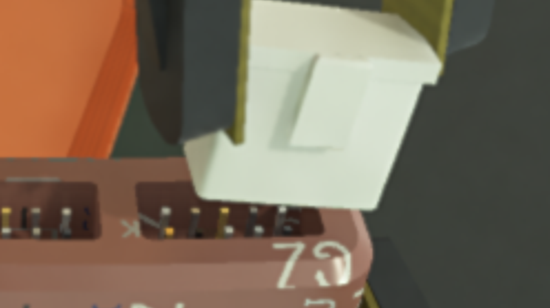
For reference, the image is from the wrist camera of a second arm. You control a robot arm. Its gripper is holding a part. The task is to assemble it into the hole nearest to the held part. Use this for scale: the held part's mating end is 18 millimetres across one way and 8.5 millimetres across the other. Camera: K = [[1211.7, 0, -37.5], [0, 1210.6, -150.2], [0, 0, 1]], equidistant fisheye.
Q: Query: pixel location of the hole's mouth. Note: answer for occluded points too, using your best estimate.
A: (229, 208)
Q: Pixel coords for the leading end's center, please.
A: (279, 179)
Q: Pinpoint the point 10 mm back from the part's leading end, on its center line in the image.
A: (308, 92)
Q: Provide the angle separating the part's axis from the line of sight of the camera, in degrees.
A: 57
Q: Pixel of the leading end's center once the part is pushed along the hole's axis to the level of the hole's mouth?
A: (269, 224)
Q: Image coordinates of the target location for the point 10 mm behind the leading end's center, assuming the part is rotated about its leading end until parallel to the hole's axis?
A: (295, 95)
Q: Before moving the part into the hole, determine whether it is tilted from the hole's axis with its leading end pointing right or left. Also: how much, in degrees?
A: 7 degrees left
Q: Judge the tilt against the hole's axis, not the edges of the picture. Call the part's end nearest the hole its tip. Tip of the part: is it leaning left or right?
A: Left.
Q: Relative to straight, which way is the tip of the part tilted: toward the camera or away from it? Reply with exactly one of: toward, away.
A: toward
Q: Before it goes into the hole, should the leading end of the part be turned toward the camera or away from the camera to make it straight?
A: away
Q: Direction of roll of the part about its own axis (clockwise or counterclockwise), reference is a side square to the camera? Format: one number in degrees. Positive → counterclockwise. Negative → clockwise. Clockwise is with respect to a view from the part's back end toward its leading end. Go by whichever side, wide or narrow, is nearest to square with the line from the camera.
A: +24
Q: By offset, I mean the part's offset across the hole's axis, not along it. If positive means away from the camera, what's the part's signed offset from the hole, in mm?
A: -1 mm
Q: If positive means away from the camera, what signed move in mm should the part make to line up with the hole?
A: +1 mm
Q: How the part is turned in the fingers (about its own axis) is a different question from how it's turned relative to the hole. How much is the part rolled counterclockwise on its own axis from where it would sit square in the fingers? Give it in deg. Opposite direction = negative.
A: -17
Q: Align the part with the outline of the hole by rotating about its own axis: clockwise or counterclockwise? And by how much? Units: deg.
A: 2 degrees clockwise
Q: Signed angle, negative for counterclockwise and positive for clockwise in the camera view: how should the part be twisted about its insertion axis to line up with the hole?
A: 2°
